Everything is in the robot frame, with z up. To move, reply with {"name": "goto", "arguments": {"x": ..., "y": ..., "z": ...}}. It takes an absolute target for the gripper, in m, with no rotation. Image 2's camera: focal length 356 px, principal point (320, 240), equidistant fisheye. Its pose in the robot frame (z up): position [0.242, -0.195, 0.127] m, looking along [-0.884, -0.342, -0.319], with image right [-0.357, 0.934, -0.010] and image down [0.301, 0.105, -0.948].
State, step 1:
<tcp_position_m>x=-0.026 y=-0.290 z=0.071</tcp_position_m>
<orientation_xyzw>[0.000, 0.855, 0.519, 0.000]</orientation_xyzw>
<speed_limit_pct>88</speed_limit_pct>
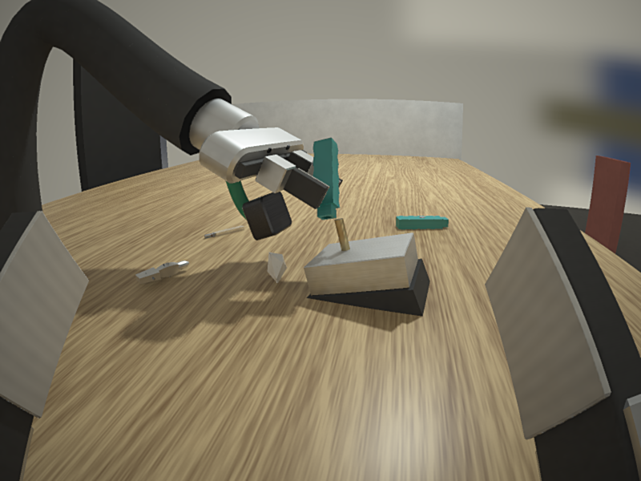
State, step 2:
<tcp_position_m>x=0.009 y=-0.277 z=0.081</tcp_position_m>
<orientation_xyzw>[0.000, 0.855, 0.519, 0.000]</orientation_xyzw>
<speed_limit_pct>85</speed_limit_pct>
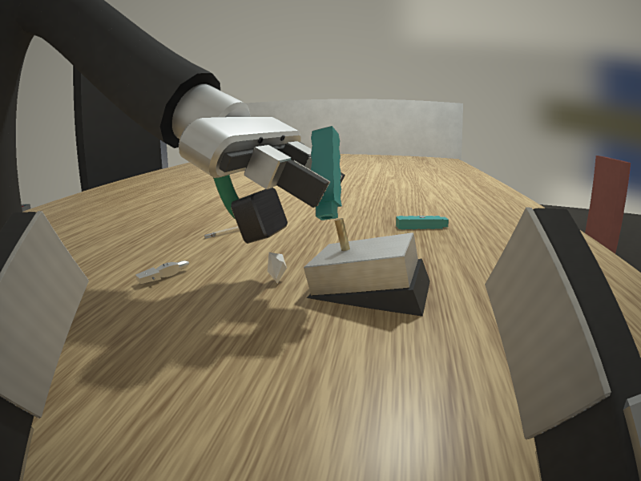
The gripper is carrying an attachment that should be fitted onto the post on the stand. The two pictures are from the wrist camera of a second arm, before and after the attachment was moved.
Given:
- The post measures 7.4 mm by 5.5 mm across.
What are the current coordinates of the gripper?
x=0.009 y=-0.277 z=0.081
